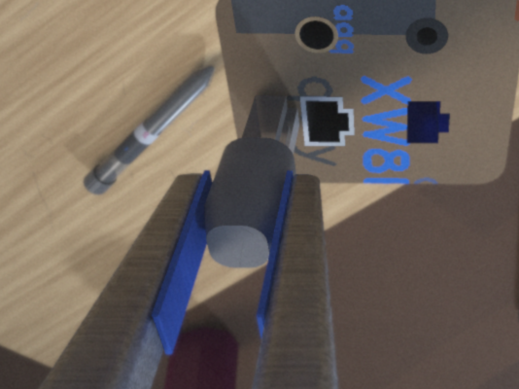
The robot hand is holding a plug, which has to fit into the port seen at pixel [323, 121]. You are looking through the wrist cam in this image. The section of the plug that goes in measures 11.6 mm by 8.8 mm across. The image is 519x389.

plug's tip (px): [273, 115]
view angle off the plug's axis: 41 degrees
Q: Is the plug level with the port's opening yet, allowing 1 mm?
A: yes
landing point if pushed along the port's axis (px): [273, 115]
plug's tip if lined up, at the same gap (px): [323, 122]
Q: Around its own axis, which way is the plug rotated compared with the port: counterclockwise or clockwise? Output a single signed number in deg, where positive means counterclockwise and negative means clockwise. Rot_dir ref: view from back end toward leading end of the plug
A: 0
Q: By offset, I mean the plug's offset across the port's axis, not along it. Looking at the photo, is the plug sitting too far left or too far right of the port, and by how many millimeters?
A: Too far left, 10.9 mm
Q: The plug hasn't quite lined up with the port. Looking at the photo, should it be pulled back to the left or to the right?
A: It should be pulled back to the right.
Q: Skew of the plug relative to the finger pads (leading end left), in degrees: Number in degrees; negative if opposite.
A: 0
